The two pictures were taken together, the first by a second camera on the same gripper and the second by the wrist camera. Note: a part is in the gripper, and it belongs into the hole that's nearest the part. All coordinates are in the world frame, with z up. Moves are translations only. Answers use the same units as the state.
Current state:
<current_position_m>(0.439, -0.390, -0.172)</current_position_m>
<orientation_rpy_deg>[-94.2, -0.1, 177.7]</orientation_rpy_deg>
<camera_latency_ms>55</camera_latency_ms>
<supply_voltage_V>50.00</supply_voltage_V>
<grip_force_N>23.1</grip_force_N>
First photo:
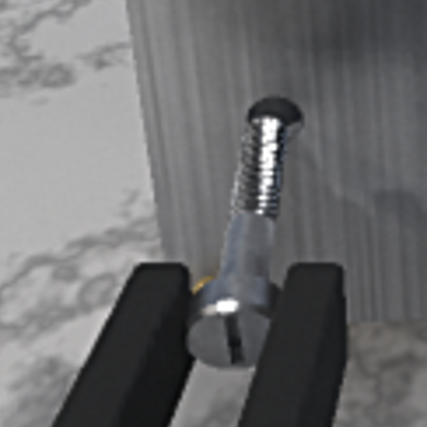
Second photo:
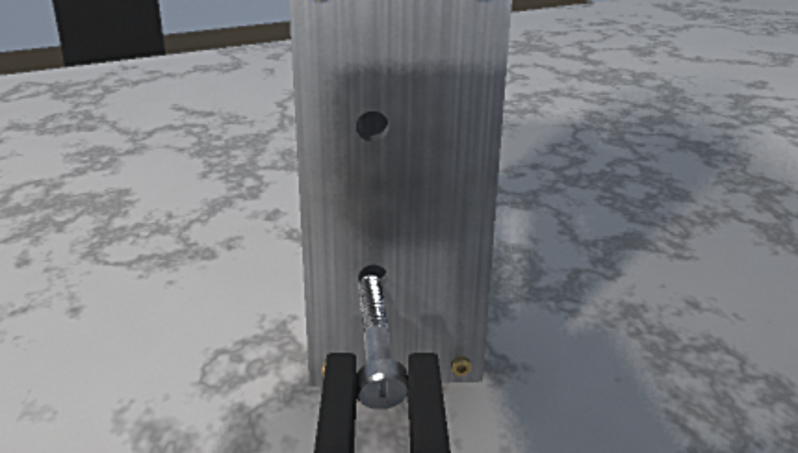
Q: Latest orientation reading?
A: [-94.2, -0.1, 177.7]
